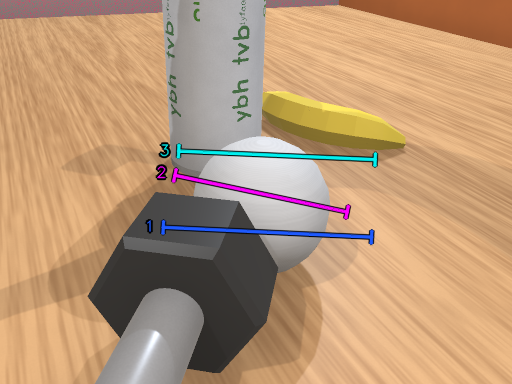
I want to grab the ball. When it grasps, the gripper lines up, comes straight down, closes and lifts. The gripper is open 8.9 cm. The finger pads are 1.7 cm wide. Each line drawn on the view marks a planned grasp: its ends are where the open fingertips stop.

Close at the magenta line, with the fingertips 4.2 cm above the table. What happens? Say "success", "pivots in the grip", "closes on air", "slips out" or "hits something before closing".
success
